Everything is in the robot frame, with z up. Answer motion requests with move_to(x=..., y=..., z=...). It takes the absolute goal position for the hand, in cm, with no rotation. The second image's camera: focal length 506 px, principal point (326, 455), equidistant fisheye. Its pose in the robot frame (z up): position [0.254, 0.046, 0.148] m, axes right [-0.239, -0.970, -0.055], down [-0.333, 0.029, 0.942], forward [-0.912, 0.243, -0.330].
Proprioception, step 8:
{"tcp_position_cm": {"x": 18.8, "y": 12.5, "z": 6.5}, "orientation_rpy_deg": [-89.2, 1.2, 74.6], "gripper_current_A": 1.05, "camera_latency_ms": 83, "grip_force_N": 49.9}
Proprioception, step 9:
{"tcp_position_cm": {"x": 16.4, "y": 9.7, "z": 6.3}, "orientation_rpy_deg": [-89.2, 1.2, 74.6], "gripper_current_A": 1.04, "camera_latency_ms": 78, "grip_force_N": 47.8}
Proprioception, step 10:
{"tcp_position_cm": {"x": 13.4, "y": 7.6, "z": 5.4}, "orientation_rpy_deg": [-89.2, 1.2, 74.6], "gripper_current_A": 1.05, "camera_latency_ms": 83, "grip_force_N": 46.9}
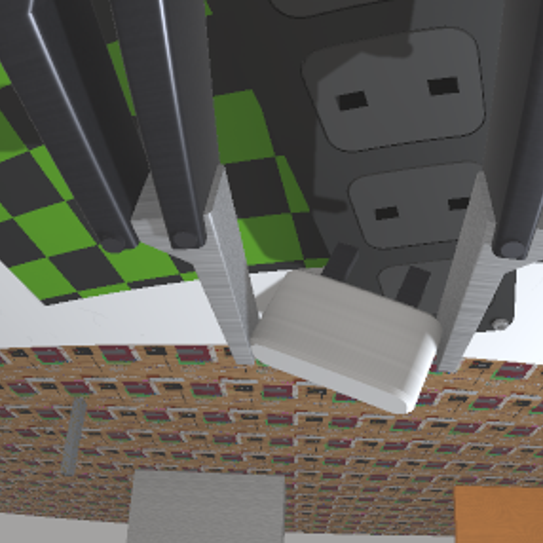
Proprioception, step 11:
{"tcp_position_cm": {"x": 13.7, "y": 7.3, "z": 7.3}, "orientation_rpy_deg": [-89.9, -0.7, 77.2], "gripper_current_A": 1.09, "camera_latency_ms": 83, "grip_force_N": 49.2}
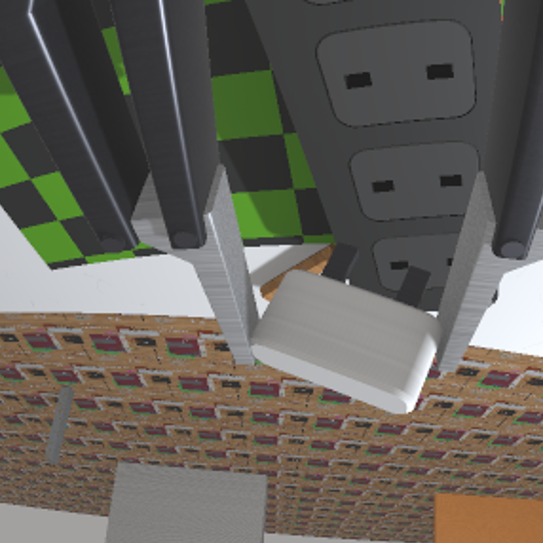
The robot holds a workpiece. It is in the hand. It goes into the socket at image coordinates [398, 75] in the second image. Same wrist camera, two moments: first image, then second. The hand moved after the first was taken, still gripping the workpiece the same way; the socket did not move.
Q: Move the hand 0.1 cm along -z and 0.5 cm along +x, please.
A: move_to(x=14.2, y=7.3, z=7.2)
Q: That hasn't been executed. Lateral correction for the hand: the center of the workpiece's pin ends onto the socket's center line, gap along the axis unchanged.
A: move_to(x=18.0, y=6.2, z=7.3)
